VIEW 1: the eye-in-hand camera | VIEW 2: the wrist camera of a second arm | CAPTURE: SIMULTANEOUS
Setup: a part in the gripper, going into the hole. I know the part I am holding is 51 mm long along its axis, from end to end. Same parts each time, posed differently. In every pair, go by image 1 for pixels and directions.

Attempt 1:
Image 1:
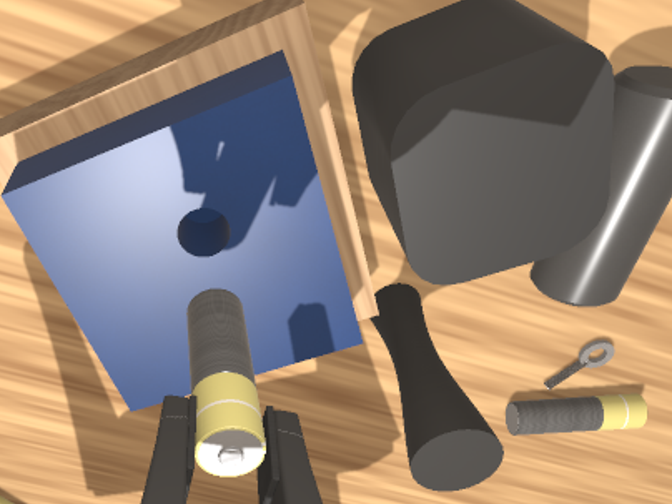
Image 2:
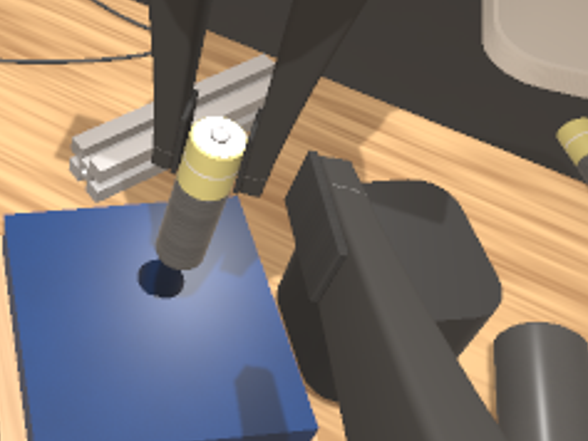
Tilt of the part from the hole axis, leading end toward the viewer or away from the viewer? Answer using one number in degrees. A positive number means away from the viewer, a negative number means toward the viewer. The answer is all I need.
0

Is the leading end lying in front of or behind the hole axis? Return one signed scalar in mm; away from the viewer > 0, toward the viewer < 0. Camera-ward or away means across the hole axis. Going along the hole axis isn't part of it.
8

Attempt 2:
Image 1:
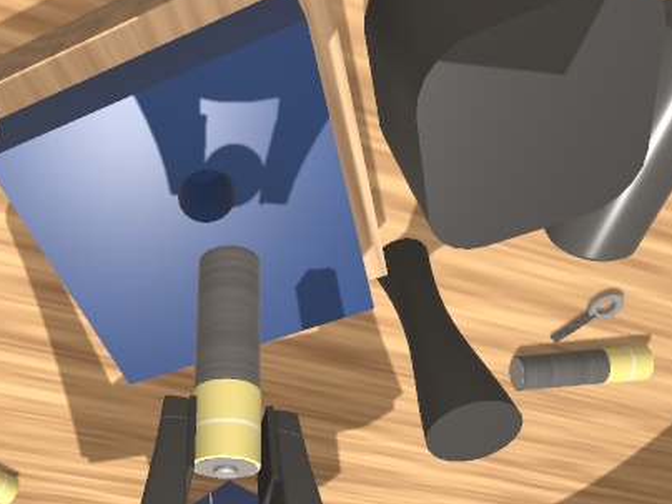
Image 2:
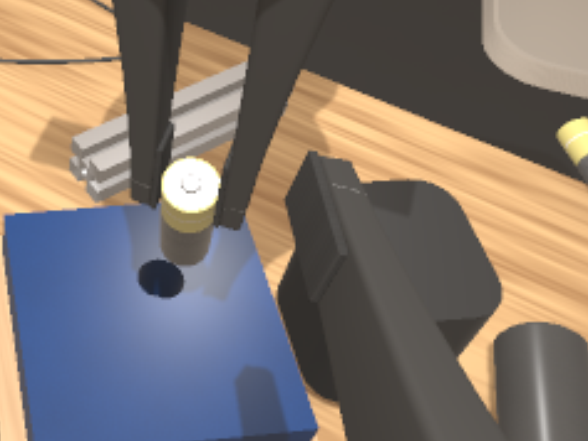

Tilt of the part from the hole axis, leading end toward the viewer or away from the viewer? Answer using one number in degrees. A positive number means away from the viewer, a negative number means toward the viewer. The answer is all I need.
-19

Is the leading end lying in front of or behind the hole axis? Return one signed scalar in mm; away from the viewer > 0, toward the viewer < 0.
3

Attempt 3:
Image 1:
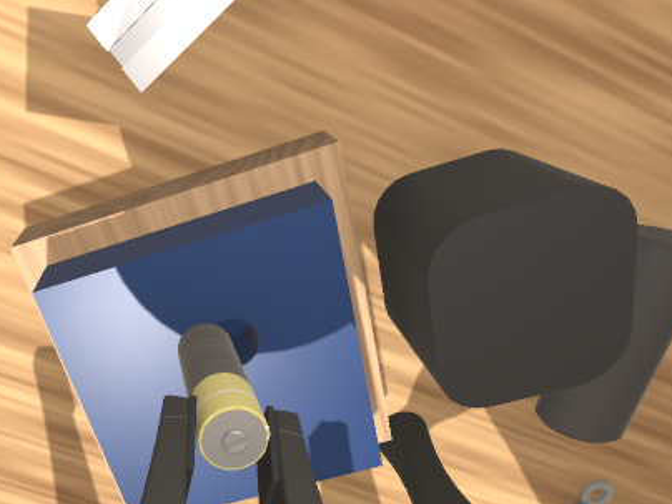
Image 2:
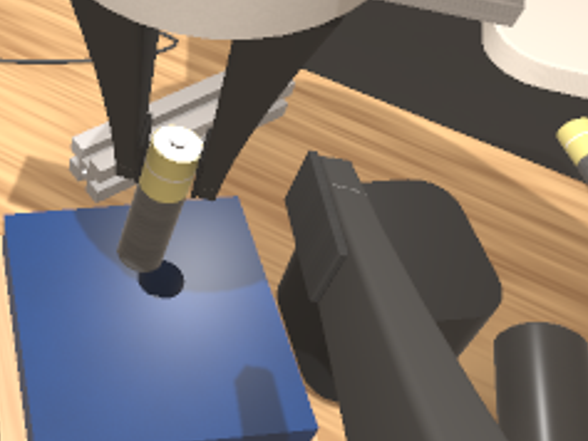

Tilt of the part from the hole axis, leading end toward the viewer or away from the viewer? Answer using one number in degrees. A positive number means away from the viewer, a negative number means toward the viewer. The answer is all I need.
3

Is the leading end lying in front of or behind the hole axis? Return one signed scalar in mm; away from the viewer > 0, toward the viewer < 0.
-3
